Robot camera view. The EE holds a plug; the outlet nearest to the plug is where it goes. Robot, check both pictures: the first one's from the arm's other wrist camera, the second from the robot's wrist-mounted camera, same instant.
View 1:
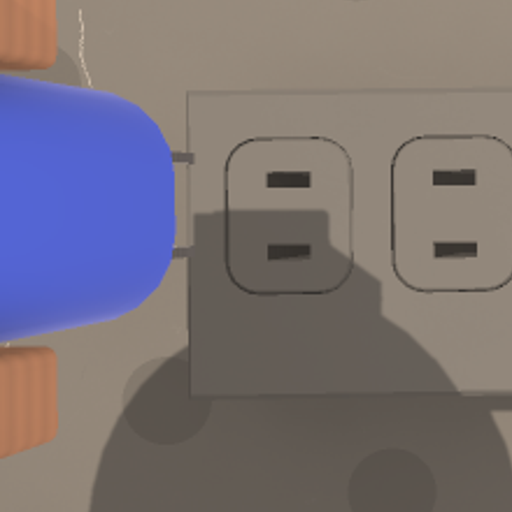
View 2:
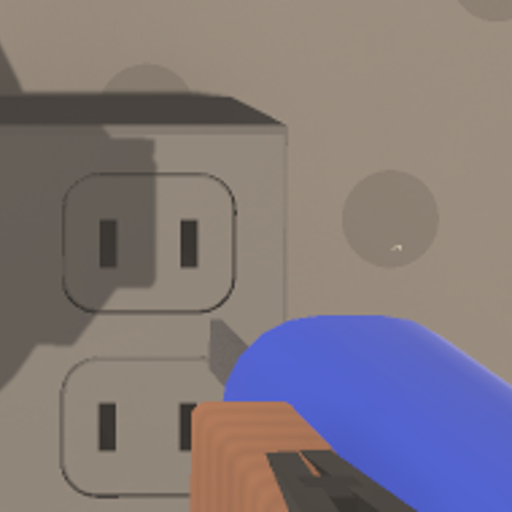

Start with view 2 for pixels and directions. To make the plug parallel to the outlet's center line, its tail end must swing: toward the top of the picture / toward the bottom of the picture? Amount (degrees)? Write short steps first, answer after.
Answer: Tip at (264, 343)
30 mm back along its center line: (417, 490)
If it were straight, that would be at (419, 492)
The difference has a component of 1.6 px toward the top of the picture
At about 10.45 px/mm, that's 1.6 / 10.45 = 0.2 mm
Its tail end leans asin(0.2 / 30) = 0° that way
So: 0°

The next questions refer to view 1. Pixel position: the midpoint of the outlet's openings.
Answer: (288, 216)

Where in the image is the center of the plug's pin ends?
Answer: (173, 205)

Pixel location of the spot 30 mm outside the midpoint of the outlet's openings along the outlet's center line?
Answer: (184, 219)

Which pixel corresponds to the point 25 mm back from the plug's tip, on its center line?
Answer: (31, 207)

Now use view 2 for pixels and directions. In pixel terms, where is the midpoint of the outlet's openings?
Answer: (149, 243)

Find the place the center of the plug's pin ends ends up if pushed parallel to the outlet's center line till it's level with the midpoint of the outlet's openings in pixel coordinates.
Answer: (162, 243)

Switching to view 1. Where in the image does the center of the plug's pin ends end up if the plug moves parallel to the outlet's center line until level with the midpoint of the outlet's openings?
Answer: (289, 204)

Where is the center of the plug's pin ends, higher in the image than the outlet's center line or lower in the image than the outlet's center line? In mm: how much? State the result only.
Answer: higher, 2.1 mm

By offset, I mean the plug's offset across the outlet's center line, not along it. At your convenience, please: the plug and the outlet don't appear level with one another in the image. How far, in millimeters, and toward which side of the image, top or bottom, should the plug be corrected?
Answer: Toward the bottom, 2.1 mm

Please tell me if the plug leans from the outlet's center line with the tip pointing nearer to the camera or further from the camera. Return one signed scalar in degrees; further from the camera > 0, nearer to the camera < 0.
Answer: 0
